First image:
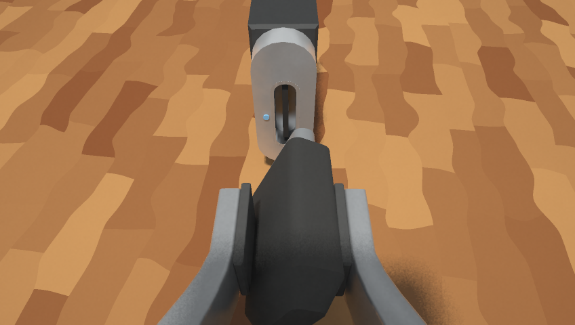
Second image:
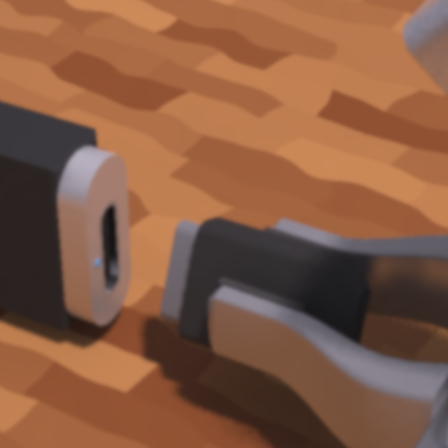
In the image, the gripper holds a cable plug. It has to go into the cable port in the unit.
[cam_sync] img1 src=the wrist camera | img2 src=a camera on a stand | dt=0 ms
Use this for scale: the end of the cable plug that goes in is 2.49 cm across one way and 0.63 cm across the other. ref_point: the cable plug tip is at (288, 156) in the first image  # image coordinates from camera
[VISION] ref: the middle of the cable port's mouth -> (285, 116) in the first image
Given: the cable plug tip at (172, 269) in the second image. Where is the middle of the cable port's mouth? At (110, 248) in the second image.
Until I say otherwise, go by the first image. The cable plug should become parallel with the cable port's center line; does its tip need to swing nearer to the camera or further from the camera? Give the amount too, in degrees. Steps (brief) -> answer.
If it were straight, the cable plug would be seen about 48° from end-on
It's seen about 47° from end-on
Its rear end leans 48 - 47 = 1° nearer to the camera, so its tip points further from the camera
Answer: 1° nearer

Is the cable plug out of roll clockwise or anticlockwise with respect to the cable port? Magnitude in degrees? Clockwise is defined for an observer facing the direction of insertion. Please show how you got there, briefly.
Across its tip, its midline runs from (278, 153) to (297, 159)
Matched to the cable port, that would run from (277, 157) to (299, 156)
So it's rolled about 25° clockwise
Answer: 25° clockwise

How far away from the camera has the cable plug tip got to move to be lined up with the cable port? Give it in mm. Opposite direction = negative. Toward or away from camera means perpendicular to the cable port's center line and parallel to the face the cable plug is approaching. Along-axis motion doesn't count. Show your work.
The first image: tip at (288, 156), cable port at (285, 116)
The second image: tip at (172, 269), cable port at (110, 248)
Let g be the gap along the axis, d the offset away from the first image's camera, and s the offset to the right in the first image
s ≈ 0.9 mm
In the first image it looks 11.7 mm out along the axis: 0.66 g + 0.75 d = 11.7
In the second image it looks -0.2 mm across the axis (down is positive): 0.75 d - 0.66 s = -0.2
Solving: g = 17.1 mm, d = 0.5 mm
Answer: -0.5

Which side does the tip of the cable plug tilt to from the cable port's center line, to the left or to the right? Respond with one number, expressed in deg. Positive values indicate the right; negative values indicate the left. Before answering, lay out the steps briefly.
Tip at (288, 156)
30 mm back along its center line: (289, 248)
If it were straight, that would be at (288, 249)
The difference has a component of 1.2 px to the right
At about 4.19 px/mm, that's 1.2 / 4.19 = 0.3 mm
Its rear end leans asin(0.3 / 30) = 1° that way, so its tip points to the left
Answer: -1

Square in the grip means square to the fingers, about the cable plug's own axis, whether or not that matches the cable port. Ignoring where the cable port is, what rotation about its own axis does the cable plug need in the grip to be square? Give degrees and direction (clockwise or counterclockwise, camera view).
25° counterclockwise

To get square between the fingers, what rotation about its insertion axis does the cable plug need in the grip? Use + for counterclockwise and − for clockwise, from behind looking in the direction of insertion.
25°

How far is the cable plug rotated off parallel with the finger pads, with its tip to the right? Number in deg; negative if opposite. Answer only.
-1
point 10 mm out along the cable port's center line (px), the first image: (285, 138)
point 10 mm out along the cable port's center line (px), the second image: (145, 260)
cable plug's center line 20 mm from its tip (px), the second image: (247, 292)
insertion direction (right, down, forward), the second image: [-0.83, -0.25, 0.50]
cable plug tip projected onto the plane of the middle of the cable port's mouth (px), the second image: (112, 248)
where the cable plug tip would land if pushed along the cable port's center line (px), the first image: (288, 118)

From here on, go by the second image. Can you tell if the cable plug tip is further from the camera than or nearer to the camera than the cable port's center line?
further

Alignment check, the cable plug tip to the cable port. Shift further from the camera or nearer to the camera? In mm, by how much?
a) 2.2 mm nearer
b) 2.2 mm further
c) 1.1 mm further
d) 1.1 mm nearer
d
